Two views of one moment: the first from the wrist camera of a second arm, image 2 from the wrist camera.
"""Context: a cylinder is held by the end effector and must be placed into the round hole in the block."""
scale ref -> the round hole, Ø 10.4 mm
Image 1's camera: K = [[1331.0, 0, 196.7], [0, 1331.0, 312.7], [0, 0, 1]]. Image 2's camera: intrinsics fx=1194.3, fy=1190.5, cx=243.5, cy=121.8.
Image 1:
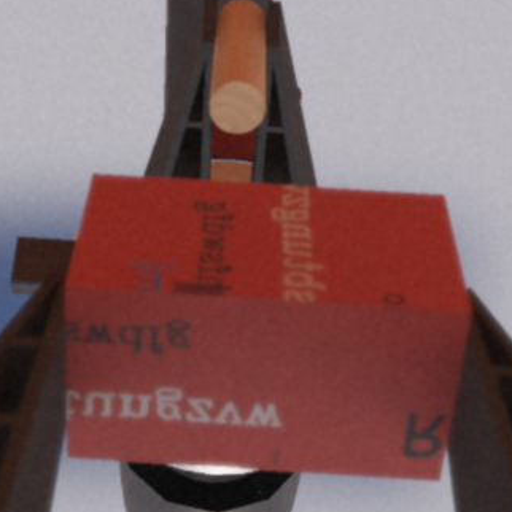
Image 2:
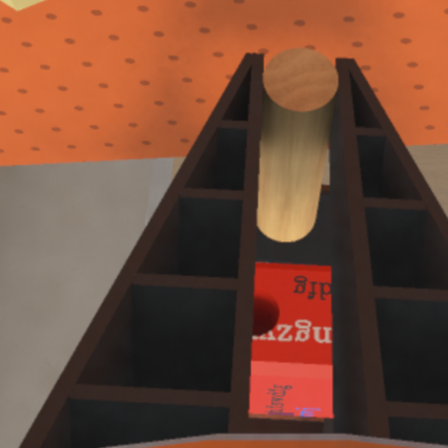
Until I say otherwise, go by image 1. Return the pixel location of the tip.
(237, 108)
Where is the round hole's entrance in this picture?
(257, 255)
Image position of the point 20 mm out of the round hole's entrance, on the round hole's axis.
(258, 187)
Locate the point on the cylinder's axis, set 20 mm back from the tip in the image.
(239, 63)
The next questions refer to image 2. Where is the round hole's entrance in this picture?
(254, 312)
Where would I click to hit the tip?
(285, 213)
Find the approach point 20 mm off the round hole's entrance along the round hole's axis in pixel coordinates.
(257, 275)
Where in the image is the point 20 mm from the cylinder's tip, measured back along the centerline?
(291, 155)
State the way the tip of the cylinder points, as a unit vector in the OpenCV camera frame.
[-0.02, 0.49, 0.87]
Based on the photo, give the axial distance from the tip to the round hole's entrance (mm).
60.0
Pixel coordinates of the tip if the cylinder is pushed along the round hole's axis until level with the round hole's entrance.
(270, 339)
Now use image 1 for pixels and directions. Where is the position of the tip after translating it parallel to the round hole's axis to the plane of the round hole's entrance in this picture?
(228, 288)
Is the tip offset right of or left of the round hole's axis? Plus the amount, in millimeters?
3.8 mm left
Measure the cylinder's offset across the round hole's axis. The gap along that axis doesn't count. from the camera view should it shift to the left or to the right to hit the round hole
to the right
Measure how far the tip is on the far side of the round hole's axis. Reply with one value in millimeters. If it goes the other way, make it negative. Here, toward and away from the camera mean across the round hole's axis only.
+5.4
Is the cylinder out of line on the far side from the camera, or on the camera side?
On the far side from the camera, 5.4 mm.
